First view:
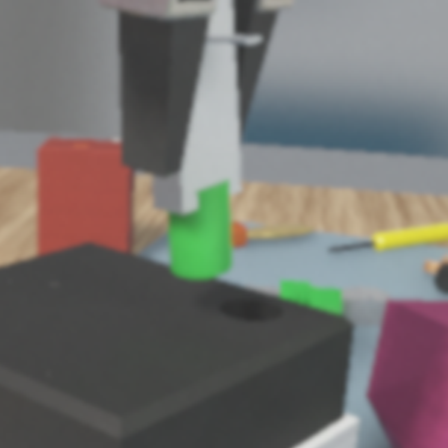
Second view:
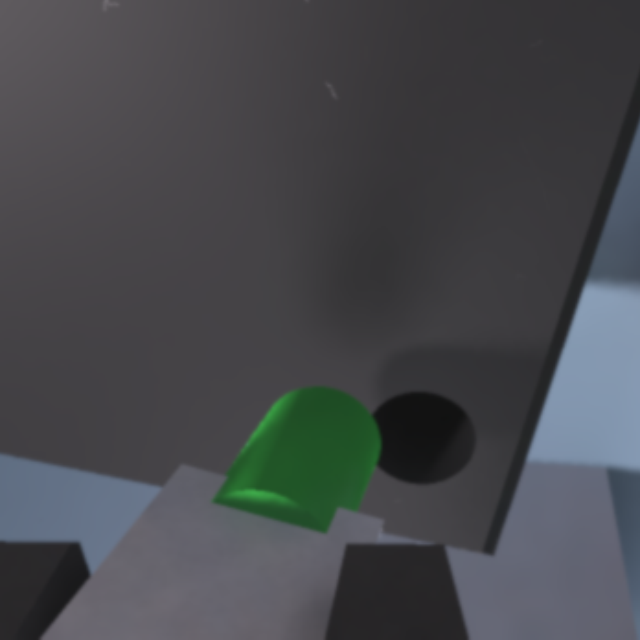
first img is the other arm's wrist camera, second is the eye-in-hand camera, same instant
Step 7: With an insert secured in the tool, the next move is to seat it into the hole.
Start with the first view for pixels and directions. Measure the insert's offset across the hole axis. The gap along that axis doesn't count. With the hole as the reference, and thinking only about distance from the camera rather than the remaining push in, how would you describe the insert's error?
Closer to the camera than the target
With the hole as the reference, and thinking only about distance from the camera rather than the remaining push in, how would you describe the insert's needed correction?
Further from the camera
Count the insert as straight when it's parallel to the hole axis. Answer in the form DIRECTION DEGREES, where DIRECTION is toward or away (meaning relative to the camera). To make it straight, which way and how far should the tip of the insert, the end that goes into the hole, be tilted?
toward 2
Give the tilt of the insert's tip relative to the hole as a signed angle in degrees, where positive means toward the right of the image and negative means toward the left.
+5°
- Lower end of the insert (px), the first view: (201, 268)
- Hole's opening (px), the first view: (251, 309)
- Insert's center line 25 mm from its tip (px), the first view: (194, 127)
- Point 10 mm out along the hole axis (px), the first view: (254, 257)
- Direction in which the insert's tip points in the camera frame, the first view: [0.08, 0.94, 0.32]
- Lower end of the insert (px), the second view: (323, 436)
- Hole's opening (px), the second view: (420, 439)
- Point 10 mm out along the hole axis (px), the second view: (409, 505)
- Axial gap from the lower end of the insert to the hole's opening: 8.9 mm
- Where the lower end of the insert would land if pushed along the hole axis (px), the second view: (343, 383)
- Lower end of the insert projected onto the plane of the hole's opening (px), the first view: (199, 315)
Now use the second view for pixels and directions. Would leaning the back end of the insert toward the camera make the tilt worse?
Yes
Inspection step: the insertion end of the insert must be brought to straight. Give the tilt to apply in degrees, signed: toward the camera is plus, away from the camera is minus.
3°
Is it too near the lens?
Yes
